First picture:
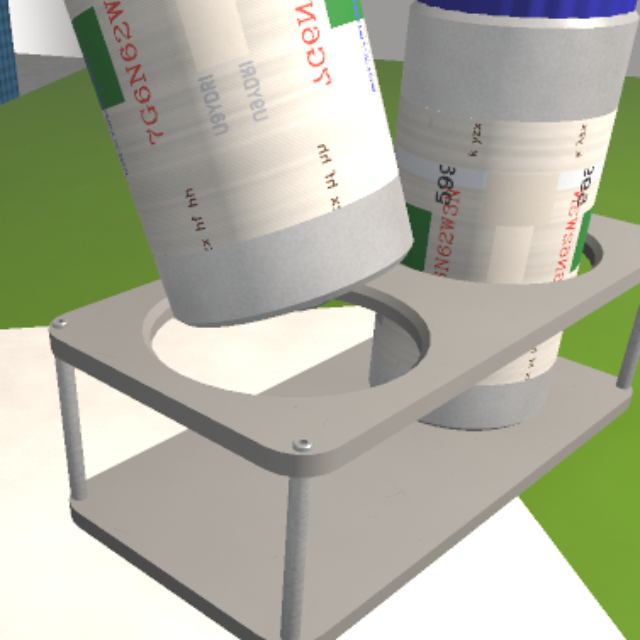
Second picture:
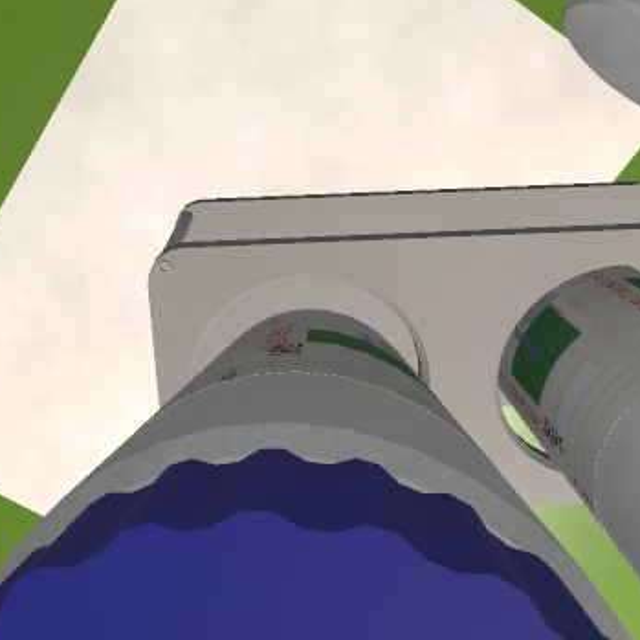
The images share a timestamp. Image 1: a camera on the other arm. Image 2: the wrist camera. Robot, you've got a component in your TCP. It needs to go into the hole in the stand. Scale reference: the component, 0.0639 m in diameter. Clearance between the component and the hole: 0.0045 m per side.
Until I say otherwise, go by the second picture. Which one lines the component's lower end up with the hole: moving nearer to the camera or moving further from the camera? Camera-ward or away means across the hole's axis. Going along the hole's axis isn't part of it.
Nearer

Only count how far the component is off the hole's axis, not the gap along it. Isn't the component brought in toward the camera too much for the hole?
No

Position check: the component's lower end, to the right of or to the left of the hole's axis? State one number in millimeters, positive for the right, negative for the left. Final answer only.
0

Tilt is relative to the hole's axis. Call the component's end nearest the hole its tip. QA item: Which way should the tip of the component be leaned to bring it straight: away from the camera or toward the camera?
The tip should be leaned 21° toward the camera.

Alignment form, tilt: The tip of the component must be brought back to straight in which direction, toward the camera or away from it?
The tip must be brought back 21° toward the camera.

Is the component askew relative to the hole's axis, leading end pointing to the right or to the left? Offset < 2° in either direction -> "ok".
Right
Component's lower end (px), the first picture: (292, 282)
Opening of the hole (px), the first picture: (285, 327)
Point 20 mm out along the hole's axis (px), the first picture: (289, 254)
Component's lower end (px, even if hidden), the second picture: (312, 417)
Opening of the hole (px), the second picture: (309, 387)
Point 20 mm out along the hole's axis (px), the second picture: (315, 427)
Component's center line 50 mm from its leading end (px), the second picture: (308, 482)
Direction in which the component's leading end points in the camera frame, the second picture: [0.10, 0.11, 0.99]
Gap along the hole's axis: 13 mm
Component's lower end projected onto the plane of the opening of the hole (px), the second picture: (308, 392)
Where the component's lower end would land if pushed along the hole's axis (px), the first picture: (290, 329)
